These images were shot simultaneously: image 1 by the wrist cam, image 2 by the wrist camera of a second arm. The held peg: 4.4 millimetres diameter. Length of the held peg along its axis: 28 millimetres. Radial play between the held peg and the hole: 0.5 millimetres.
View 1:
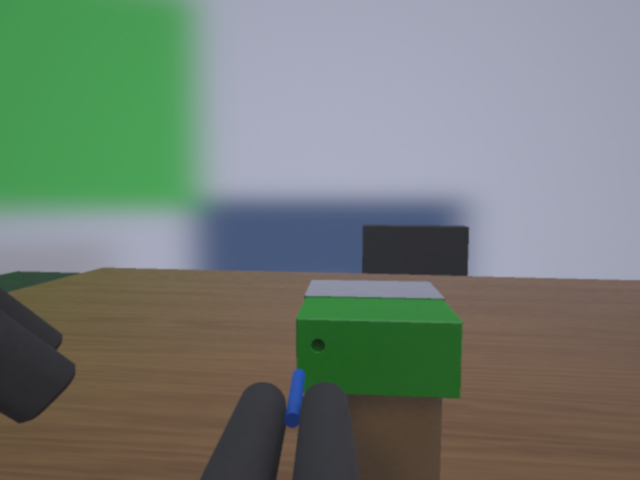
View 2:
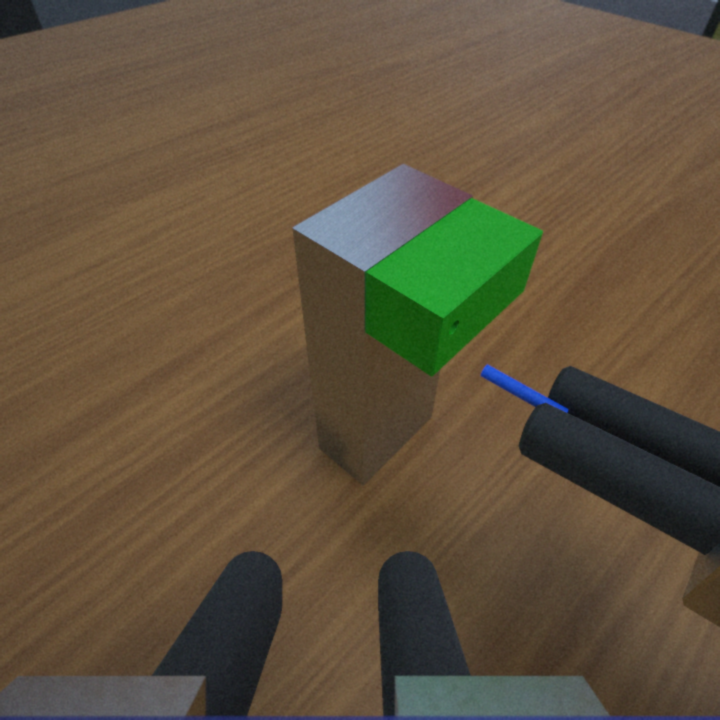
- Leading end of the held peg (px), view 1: [298, 375]
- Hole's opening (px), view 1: [317, 345]
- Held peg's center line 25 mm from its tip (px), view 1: [293, 414]
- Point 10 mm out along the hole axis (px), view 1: [315, 355]
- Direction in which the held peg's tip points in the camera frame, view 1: [0.01, -0.08, 1.00]
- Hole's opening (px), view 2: [453, 327]
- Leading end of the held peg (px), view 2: [484, 370]
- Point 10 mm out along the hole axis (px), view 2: [478, 342]
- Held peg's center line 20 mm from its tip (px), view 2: [540, 401]
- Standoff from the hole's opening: 17 mm
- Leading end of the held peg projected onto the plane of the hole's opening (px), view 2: [443, 344]
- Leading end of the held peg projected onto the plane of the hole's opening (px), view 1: [304, 356]
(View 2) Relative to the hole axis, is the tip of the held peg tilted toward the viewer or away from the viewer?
Toward
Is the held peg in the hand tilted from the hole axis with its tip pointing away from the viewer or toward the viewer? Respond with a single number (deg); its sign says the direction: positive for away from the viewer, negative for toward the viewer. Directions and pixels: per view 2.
-3
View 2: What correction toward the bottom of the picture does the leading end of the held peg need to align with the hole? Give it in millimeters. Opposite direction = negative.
-7
